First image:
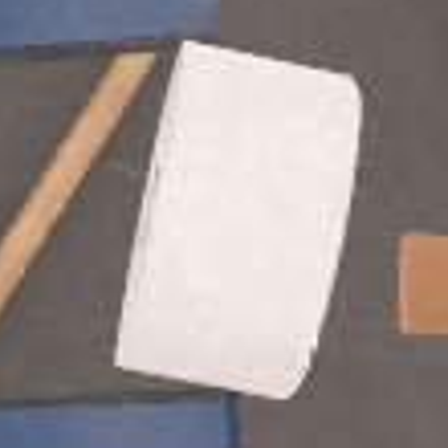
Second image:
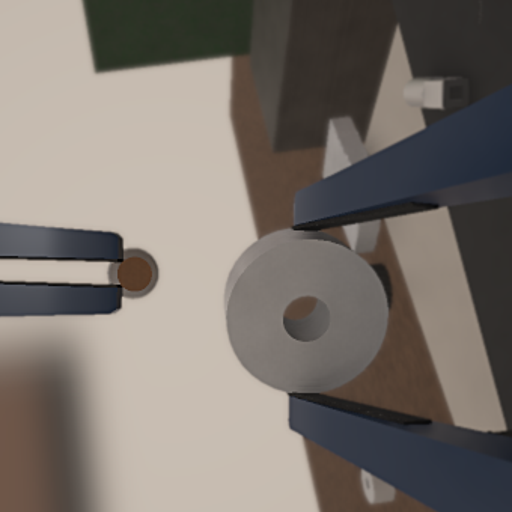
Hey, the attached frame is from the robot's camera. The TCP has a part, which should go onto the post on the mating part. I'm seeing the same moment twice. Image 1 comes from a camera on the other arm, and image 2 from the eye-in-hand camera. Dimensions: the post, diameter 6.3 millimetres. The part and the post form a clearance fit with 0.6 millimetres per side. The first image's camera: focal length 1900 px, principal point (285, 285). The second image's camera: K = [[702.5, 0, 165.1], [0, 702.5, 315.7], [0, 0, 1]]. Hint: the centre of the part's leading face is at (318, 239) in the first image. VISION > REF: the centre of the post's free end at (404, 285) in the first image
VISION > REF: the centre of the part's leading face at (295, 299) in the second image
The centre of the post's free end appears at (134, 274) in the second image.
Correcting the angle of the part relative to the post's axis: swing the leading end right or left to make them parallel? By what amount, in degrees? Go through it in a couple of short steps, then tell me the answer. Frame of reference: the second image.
Leading end at (295, 299)
10 mm back along its center line: (303, 313)
If it were straight, that would be at (310, 301)
The difference has a component of 5.9 px left
At about 6.05 px/mm, that's 5.9 / 6.05 = 1.0 mm
Its rear end leans asin(1.0 / 10) = 6° that way, so its leading end points right
Answer: 6° left
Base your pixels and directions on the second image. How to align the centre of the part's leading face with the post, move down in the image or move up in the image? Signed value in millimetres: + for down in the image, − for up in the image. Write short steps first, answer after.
Leading end at (295, 299), post at (134, 274)
Gap along the axis ≈ 3.9 mm
Pushed straight on, it lands at (290, 298)
Its miss has a component of 24.3 px down in the image
Scale that way ≈ 5.51 px/mm
Offset = 24.3 / 5.51 = 4.4 mm
Answer: -4.4
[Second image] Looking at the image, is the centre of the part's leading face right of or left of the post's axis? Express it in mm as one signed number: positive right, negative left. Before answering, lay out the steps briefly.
Leading end at (295, 299), post at (134, 274)
Gap along the axis ≈ 3.9 mm
Pushed straight on, it lands at (290, 298)
Its miss has a component of 156.2 px right
Scale that way ≈ 5.48 px/mm
Offset = 156.2 / 5.48 = 28.5 mm
Answer: 28.5
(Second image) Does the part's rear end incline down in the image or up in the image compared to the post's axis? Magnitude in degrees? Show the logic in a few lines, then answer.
Leading end at (295, 299)
10 mm back along its center line: (303, 313)
If it were straight, that would be at (310, 301)
The difference has a component of 12.1 px down in the image
At about 6.11 px/mm, that's 12.1 / 6.11 = 2.0 mm
Its rear end leans asin(2.0 / 10) = 12° that way, so its leading end points up in the image
Answer: 12° down
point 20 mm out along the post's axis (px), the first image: (85, 285)
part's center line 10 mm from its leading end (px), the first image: (193, 212)
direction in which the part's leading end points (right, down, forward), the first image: [0.97, 0.20, 0.13]
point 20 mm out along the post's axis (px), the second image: (135, 274)
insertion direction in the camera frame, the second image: [-0.05, -0.06, 1.00]
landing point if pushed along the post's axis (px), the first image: (368, 239)
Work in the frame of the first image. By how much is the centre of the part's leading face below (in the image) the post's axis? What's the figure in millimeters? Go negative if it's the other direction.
-3.2
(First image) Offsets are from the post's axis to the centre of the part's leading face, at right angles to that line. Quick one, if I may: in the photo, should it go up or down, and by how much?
Down, 3.2 mm
